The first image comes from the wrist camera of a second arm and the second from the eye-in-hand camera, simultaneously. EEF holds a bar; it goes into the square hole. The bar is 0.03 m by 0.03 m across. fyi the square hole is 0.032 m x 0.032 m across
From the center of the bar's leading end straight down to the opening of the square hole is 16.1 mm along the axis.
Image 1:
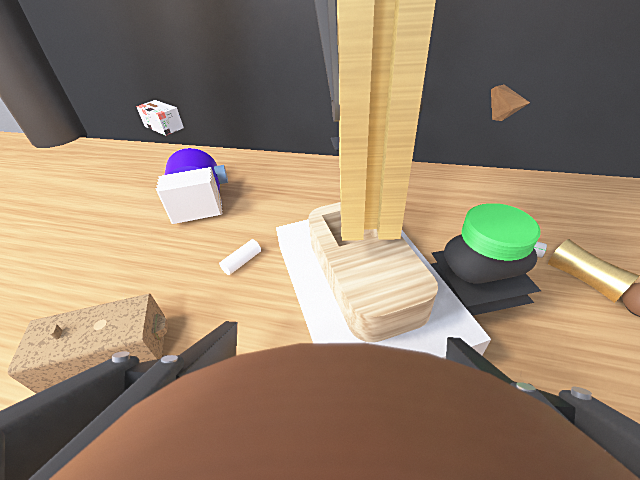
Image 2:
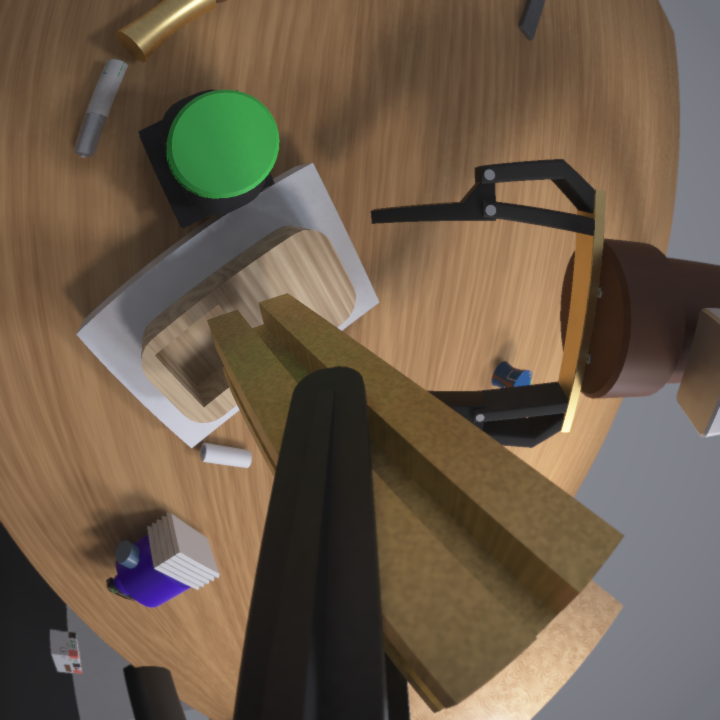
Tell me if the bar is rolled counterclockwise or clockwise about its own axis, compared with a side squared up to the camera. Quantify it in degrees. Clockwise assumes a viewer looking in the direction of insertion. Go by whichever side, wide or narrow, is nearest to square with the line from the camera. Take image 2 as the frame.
clockwise, 20 deg
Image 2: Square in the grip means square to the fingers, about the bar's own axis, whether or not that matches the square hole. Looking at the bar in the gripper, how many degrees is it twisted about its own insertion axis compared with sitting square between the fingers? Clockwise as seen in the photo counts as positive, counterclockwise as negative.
5°
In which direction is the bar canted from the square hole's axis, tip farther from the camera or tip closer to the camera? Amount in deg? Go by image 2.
0 deg
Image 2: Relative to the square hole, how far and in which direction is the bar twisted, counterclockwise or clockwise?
It's twisted 19° clockwise.
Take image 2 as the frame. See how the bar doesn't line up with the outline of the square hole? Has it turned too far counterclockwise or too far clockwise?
clockwise
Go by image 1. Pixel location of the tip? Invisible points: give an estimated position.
(368, 221)
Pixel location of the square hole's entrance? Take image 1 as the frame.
(353, 223)
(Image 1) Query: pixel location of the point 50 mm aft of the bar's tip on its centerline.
(373, 134)
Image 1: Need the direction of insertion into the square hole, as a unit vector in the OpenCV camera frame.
[0.05, 0.74, 0.67]
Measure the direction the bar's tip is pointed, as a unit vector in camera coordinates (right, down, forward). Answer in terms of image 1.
[0.05, 0.74, 0.67]
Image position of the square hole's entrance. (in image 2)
(209, 358)
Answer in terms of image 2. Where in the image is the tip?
(257, 343)
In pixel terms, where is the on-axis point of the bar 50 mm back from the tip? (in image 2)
(316, 417)
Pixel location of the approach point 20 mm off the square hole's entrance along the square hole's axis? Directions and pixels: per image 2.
(219, 381)
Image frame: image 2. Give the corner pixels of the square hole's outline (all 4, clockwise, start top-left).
(154, 355), (218, 304), (261, 361), (203, 407)
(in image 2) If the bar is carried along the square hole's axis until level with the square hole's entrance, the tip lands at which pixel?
(246, 329)
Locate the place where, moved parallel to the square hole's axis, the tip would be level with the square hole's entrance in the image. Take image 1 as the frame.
(367, 243)
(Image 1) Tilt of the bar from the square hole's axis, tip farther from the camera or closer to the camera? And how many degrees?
0 deg
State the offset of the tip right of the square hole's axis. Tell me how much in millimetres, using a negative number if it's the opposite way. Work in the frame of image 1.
8
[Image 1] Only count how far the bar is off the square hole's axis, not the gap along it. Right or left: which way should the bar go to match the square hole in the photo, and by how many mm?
Left, 8 mm
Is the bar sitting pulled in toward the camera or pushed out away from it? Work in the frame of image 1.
Pulled in toward the camera, 17 mm.
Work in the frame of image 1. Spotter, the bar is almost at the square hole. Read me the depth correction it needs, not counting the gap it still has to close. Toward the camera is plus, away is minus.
-17 mm
